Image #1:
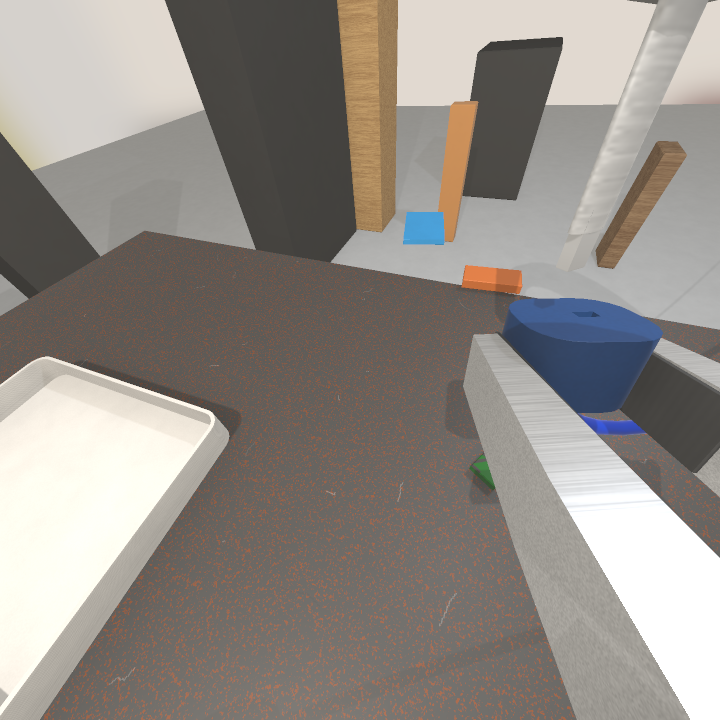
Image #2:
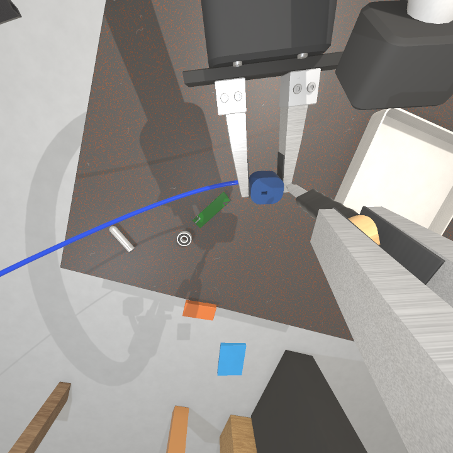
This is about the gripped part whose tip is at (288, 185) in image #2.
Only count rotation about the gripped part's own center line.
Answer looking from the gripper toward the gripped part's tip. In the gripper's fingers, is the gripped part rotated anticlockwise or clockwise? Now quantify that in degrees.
Anticlockwise, 26°
